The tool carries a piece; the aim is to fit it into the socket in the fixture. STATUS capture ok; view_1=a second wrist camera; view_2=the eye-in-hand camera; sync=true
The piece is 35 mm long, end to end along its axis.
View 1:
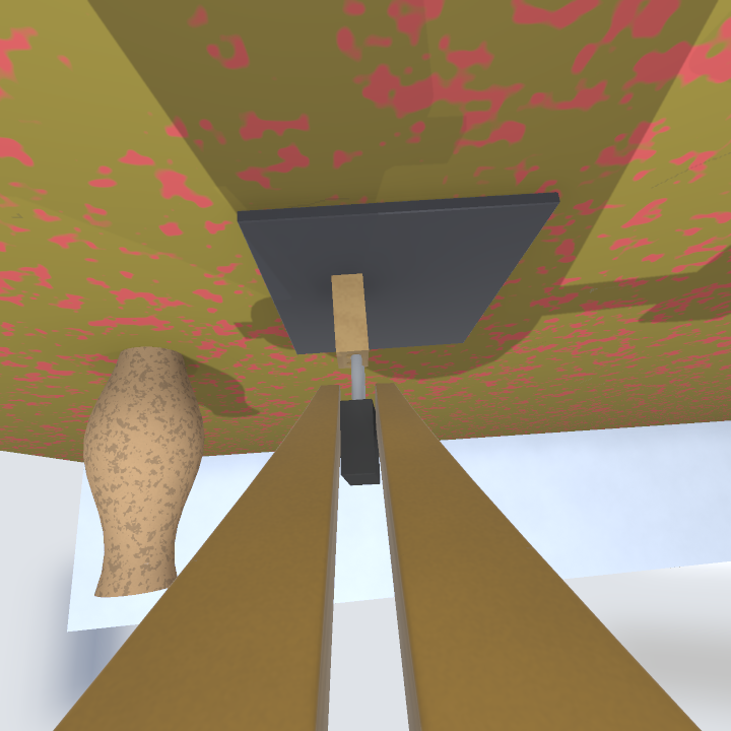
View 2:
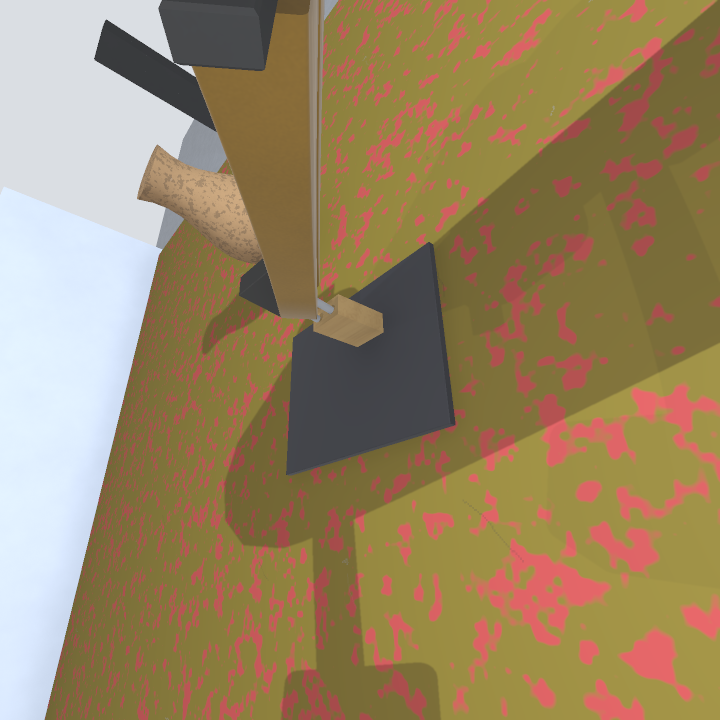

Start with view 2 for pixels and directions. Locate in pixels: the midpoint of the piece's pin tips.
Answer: (324, 314)

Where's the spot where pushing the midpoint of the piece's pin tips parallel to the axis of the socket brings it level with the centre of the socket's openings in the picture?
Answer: (326, 315)

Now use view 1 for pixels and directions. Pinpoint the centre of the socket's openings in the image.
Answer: (352, 359)

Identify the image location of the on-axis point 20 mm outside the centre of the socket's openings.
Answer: (357, 424)

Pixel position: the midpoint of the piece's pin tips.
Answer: (357, 361)

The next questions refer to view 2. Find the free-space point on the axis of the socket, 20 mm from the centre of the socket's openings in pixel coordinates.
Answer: (283, 296)

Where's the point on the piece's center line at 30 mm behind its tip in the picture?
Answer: (265, 281)

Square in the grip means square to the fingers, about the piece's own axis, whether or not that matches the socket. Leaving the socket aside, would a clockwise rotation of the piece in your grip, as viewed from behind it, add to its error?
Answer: No

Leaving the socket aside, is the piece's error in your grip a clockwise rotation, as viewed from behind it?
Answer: No

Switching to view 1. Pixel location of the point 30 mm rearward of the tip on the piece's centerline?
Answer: (361, 460)

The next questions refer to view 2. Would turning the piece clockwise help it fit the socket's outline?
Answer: Yes.

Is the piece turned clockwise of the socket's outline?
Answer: No.

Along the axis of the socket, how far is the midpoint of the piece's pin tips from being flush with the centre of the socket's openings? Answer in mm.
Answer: 0.9 mm

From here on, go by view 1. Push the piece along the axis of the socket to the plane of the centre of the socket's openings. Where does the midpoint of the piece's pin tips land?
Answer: (357, 359)

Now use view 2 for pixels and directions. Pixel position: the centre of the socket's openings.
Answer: (325, 313)

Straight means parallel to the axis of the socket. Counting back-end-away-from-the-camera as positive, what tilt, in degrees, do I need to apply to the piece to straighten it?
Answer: 4.7 degrees

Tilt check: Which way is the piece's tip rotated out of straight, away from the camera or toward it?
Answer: The tip is rotated 4.7° away from the camera.

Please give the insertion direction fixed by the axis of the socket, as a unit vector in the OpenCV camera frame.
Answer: [0.77, 0.27, 0.58]
